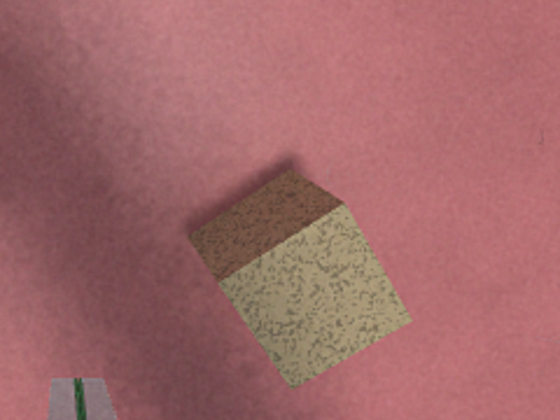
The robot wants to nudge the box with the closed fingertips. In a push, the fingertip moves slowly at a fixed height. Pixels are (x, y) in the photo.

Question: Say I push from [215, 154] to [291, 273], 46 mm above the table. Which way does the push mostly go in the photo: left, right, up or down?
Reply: down

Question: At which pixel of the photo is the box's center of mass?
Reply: [290, 275]

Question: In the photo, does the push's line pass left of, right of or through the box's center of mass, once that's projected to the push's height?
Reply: Through it

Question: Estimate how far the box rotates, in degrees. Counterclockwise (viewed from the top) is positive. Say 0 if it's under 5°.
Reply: 0
